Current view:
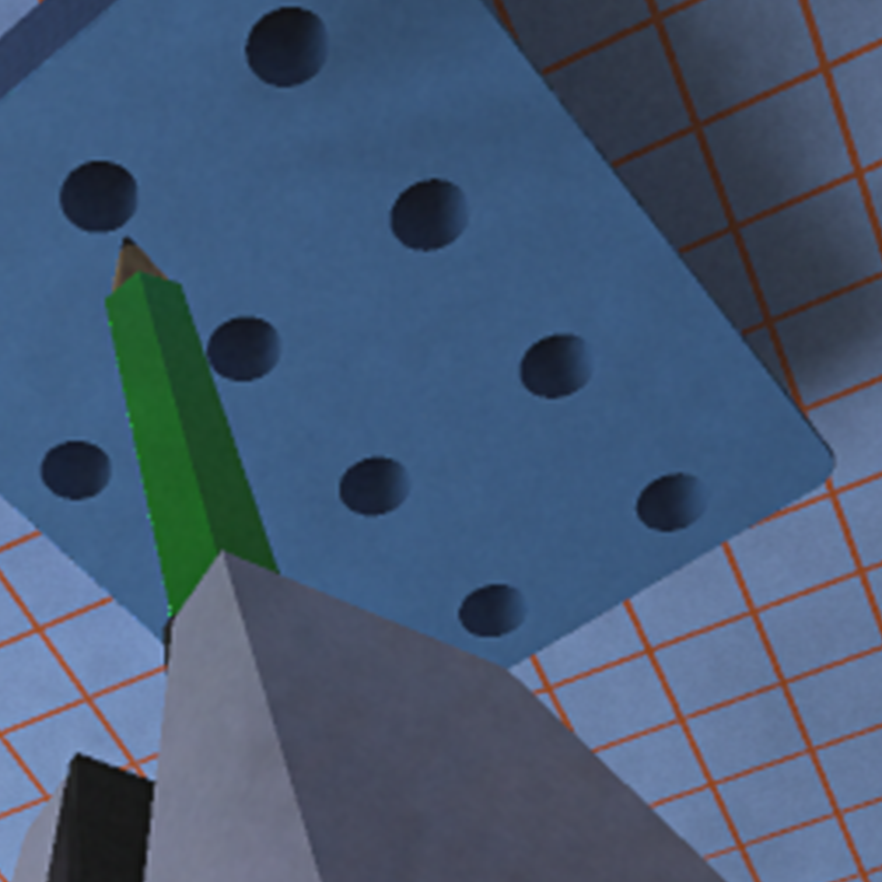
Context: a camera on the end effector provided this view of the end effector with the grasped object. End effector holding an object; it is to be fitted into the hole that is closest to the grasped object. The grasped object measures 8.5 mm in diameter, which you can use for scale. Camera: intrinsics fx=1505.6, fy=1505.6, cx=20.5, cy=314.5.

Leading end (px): (126, 239)
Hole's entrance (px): (99, 197)
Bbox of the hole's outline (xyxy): [59, 160, 139, 233]
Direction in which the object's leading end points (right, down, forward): [-0.03, -0.40, 0.92]
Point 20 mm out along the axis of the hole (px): (104, 275)
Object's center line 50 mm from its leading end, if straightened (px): (154, 521)
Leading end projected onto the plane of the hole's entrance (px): (120, 174)

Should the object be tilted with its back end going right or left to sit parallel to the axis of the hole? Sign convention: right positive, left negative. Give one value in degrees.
-3

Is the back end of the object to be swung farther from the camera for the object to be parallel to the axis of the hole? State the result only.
Yes

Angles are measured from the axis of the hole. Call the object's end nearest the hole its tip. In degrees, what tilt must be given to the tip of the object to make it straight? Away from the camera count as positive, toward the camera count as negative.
-5°

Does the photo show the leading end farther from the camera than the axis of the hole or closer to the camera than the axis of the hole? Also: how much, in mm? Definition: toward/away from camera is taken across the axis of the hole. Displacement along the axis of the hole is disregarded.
Closer, 2.7 mm

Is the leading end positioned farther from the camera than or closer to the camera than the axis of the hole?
Closer

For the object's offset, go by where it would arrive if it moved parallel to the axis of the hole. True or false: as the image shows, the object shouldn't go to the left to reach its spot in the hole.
False

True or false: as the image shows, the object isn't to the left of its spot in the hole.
True
